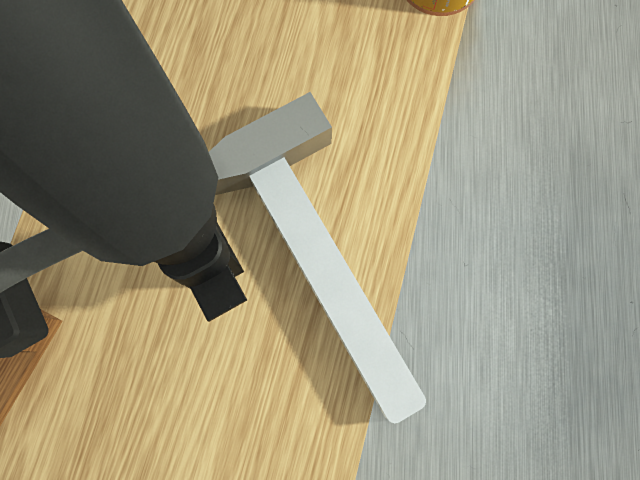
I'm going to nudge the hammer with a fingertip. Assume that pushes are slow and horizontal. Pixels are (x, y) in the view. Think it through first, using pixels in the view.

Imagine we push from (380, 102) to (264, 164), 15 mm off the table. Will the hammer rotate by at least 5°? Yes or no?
Center of mass: (269, 162)
The line of the push goes through the center of mass.
That leaves almost no lever to turn it.
Answer: No
